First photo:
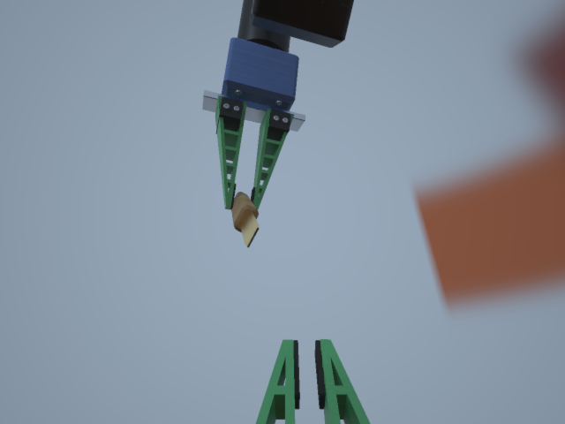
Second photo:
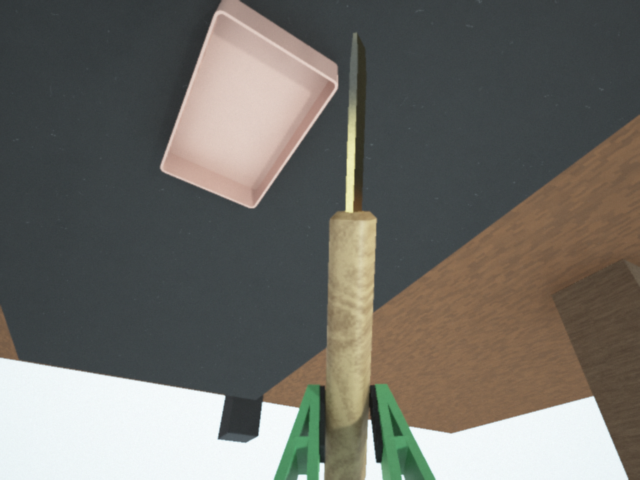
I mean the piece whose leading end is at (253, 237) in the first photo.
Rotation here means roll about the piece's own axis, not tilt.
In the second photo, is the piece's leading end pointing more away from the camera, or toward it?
Away
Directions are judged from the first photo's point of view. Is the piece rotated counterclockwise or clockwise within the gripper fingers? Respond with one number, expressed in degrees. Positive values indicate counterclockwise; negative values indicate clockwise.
-17
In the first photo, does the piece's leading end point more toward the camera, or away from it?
Toward
